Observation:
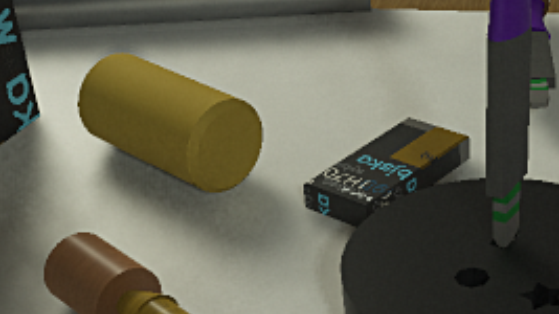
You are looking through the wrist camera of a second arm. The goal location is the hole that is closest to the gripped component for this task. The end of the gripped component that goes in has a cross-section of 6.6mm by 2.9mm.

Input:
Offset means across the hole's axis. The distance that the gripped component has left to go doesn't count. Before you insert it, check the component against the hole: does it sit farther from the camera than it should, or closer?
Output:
Closer
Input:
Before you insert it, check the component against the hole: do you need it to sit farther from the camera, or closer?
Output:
Farther
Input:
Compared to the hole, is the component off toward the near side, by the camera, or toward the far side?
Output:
Toward the near side, 2.3 mm.
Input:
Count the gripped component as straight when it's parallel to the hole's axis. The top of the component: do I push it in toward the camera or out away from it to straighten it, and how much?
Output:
In toward the camera, 1.8 degrees
